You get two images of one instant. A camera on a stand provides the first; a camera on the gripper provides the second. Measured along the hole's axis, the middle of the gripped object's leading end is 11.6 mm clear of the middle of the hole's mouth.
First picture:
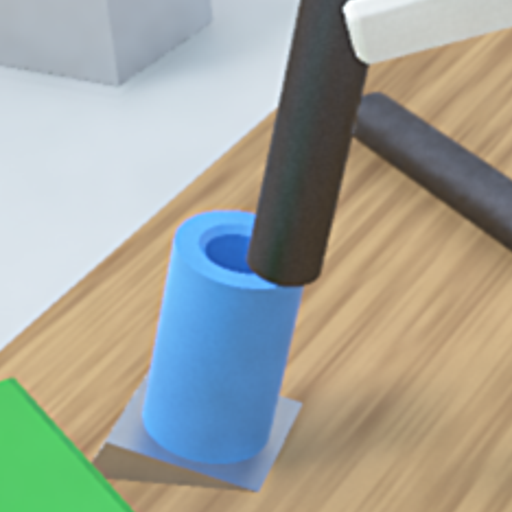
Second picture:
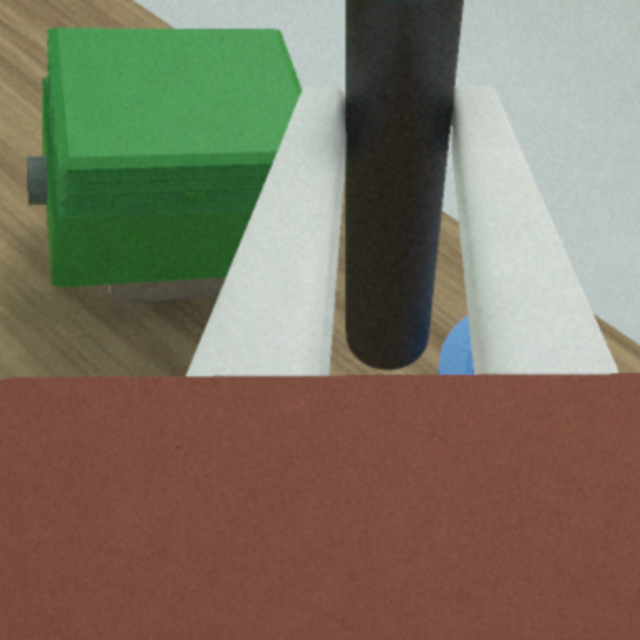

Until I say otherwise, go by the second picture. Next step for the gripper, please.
Move the gripped object 23.2 mm right and 3.9 mm farther from the camera. Then slide it straight in.
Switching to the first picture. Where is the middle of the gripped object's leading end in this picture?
(283, 268)
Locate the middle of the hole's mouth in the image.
(242, 248)
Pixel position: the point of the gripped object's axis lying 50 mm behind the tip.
(333, 37)
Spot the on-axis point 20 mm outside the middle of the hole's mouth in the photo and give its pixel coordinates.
(259, 164)
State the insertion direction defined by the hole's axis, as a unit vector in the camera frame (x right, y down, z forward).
[-0.19, 0.81, 0.55]
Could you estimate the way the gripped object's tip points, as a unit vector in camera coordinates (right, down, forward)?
[-0.19, 0.81, 0.55]
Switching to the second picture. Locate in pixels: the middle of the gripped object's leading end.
(387, 335)
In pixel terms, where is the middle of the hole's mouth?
(514, 369)
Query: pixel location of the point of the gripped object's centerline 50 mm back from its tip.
(396, 154)
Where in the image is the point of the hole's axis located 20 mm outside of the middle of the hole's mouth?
(527, 311)
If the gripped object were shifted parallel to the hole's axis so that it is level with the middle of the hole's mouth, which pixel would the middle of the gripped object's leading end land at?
(385, 368)
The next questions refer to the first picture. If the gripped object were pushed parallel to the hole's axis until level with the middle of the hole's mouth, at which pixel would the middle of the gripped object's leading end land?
(272, 318)
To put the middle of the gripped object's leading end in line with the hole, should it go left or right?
Left
